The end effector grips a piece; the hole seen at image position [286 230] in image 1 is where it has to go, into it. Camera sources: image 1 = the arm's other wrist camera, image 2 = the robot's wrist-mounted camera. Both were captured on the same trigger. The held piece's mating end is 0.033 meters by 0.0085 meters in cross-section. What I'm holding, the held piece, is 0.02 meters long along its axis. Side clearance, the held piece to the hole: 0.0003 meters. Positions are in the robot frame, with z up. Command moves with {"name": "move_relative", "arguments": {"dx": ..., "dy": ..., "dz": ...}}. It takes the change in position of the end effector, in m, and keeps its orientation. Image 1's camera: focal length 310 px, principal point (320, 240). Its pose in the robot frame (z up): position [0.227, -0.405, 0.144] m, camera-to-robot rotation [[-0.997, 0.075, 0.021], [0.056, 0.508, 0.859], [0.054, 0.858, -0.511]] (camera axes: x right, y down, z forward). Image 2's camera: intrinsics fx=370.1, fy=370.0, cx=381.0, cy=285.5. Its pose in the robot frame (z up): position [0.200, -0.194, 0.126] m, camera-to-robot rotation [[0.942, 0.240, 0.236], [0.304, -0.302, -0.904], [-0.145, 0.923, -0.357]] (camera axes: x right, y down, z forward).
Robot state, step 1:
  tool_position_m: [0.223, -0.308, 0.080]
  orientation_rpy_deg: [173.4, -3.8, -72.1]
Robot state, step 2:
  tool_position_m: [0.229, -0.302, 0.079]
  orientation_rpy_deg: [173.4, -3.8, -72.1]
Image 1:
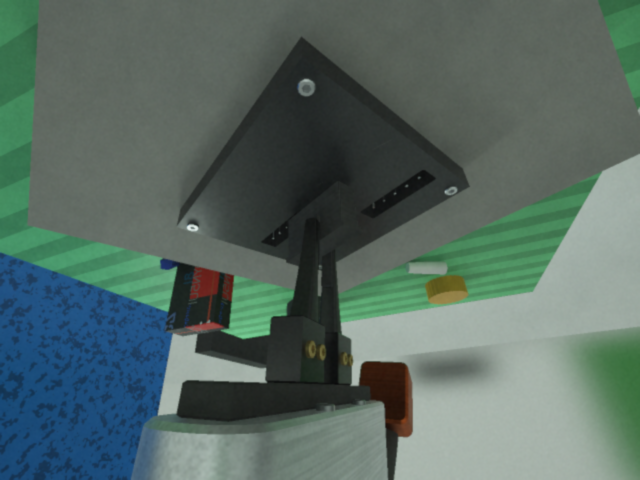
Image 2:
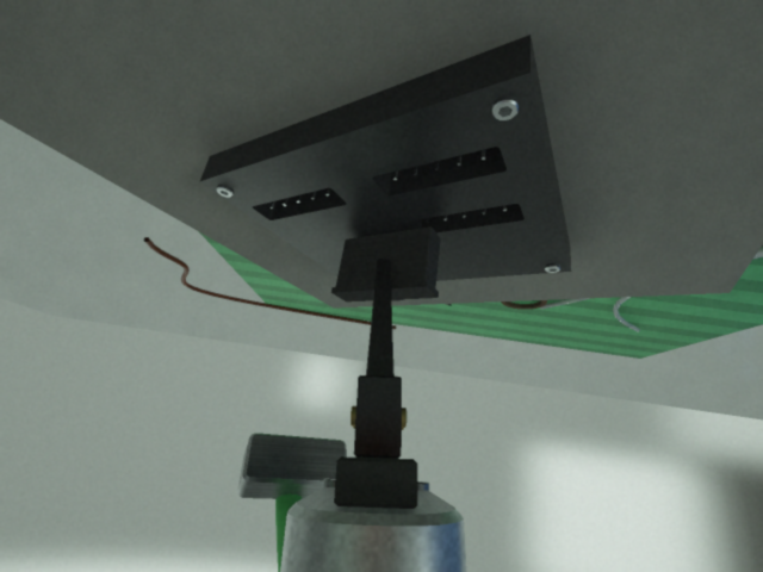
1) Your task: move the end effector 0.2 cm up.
{"name": "move_relative", "arguments": {"dx": 0.000, "dy": 0.000, "dz": 0.002}}

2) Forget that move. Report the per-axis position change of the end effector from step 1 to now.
[0.006, 0.006, -0.001]
